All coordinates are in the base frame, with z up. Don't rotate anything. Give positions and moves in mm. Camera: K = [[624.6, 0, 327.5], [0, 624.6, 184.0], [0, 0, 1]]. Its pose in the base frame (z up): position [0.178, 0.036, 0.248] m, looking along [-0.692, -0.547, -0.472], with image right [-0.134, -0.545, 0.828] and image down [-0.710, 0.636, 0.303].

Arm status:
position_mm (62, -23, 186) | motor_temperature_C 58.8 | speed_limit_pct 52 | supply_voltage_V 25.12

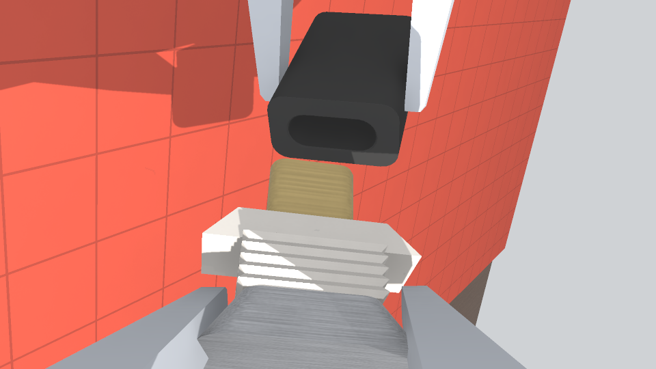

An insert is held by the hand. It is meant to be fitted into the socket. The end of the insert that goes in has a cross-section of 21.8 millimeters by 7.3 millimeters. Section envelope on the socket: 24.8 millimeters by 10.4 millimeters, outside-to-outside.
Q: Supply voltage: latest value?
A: 25.12 V
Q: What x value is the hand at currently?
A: 62 mm
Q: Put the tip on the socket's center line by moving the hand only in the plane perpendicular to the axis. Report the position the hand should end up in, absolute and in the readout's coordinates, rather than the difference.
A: (64, -24, 188)
